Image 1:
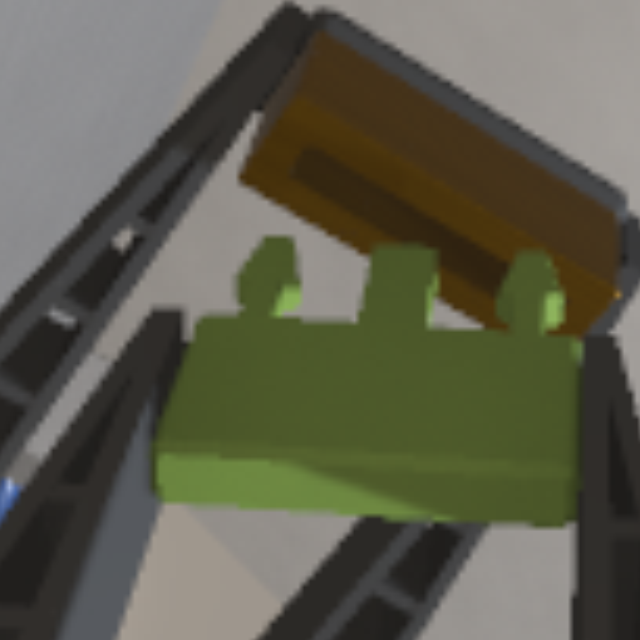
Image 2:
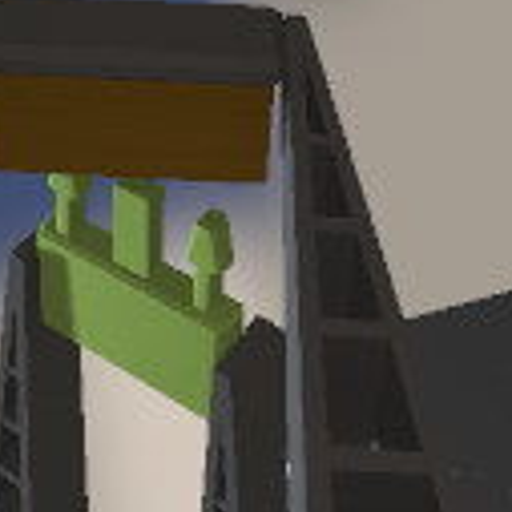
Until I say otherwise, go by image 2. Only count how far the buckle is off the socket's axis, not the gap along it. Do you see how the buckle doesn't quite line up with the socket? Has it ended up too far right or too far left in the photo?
It's ended up too far right.
